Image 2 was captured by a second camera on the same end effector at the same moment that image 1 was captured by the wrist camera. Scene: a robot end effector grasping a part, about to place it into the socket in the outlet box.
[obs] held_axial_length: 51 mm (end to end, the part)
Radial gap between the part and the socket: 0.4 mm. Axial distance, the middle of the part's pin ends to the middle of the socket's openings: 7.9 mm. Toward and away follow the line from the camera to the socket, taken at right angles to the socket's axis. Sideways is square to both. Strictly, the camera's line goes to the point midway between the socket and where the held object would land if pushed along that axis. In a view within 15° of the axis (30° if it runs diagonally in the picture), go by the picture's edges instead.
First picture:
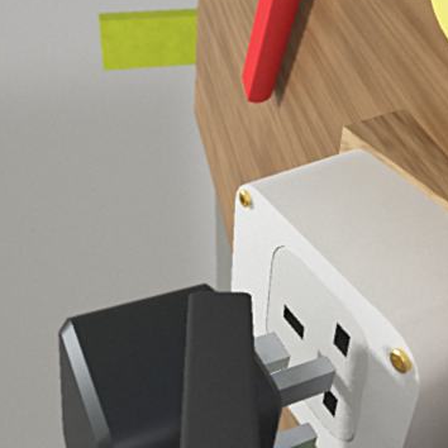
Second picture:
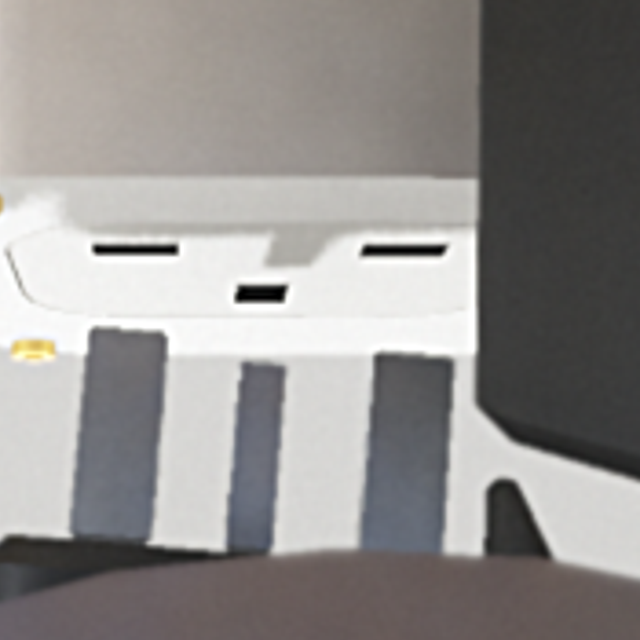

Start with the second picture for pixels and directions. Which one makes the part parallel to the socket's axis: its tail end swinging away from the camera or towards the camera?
towards
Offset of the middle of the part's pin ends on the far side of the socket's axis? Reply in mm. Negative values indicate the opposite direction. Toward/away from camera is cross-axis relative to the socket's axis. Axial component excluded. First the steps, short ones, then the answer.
The second picture: leading end at (265, 353), socket at (264, 275)
The first picture: leading end at (298, 372), socket at (311, 343)
Let g be the gap along the axis, d the offset away from the second picture's camera, and s the offset to the right in the second picture
s ≈ 0.0 mm
In the second picture it looks 6.5 mm out along the axis: 0.98 g + 0.22 d = 6.5
In the first picture it looks 4.7 mm across the axis (down is positive): -0.82 d + 0.57 s = 4.7
Solving: g = 7.9 mm, d = -5.7 mm
So: -5.7
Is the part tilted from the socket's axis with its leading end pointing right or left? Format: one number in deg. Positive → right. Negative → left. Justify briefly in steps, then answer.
Leading end at (265, 353)
10 mm back along its center line: (256, 475)
If it were straight, that would be at (266, 474)
The difference has a component of 10.6 px left
At about 12.24 px/mm, that's 10.6 / 12.24 = 0.9 mm
Its tail end leans asin(0.9 / 10) = 5° that way, so its leading end points right
So: 5
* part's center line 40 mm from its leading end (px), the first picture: (133, 429)
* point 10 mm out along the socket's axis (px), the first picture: (277, 359)
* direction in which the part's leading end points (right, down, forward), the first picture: [0.90, -0.14, 0.41]
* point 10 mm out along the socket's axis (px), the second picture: (265, 389)
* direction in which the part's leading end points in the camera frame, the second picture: [0.08, -0.98, 0.17]
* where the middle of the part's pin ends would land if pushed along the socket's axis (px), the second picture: (265, 260)
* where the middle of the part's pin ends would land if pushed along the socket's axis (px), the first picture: (325, 359)
